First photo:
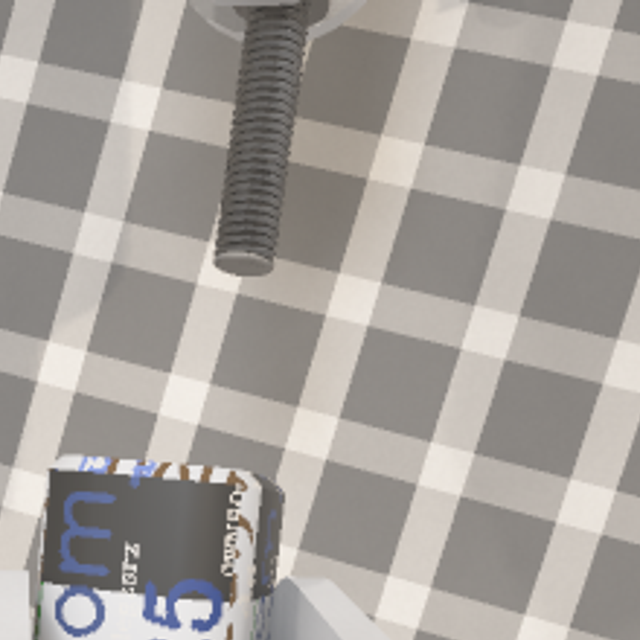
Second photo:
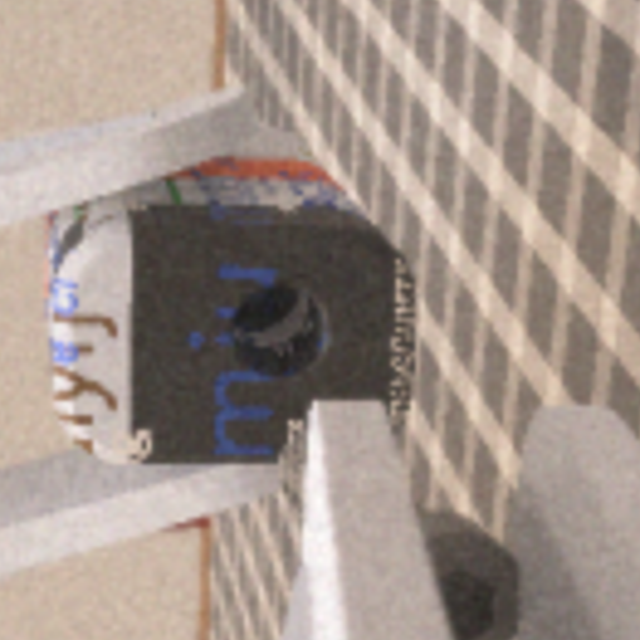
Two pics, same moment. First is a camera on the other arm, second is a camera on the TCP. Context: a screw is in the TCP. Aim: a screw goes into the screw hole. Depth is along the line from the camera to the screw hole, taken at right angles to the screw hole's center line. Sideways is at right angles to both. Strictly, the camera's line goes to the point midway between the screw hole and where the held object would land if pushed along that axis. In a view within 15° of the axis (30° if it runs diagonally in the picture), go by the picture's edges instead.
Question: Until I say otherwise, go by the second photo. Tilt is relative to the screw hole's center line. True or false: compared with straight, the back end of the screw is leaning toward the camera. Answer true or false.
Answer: false

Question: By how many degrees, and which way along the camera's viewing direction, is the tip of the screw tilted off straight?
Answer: 4° toward the camera

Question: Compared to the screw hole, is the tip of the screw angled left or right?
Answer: Left.

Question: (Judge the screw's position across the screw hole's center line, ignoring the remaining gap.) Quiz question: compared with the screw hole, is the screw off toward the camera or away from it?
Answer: Away from it

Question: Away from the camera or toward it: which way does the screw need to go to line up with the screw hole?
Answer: toward
